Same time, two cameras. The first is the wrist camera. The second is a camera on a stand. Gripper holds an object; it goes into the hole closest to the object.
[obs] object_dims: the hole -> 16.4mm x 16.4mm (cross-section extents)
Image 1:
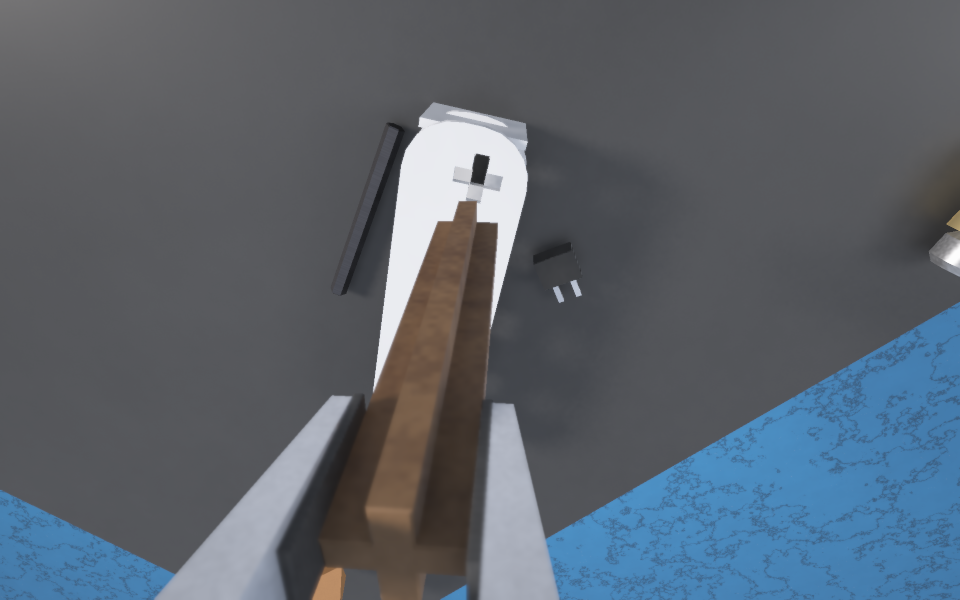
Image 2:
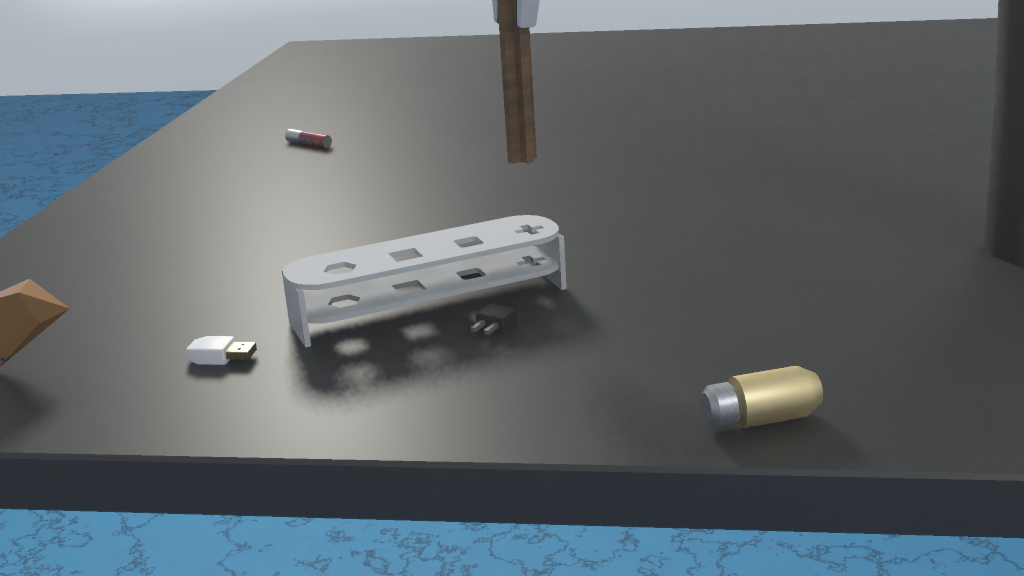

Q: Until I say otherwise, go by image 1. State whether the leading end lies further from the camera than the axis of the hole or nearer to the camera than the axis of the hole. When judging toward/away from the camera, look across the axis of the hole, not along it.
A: further

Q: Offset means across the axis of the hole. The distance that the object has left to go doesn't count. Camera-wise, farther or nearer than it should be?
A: Farther

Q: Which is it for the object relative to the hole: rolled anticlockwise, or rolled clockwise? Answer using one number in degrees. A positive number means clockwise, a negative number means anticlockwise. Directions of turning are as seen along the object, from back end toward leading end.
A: -11.3

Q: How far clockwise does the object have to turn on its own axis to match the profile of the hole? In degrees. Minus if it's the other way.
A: 11.3
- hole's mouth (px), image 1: (477, 179)
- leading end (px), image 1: (468, 229)
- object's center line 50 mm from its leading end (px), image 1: (444, 335)
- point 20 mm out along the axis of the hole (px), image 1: (473, 198)
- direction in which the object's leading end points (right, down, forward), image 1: [0.06, -0.50, 0.86]
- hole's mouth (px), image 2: (529, 229)
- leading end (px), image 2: (522, 160)
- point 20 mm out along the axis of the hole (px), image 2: (527, 195)
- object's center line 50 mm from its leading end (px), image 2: (516, 68)
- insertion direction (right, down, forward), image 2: [0.06, 0.92, 0.38]
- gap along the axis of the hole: 40.2 mm
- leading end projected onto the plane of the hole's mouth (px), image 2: (526, 230)
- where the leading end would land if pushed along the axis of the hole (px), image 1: (477, 184)

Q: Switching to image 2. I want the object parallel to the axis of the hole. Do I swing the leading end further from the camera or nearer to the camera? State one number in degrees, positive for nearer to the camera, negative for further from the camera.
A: -0.1

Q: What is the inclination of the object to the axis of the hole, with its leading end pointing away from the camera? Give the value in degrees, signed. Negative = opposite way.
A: -0.1

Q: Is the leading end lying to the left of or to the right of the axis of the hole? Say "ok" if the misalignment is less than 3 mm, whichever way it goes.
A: ok

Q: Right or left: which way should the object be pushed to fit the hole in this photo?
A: It should be pushed to the right.
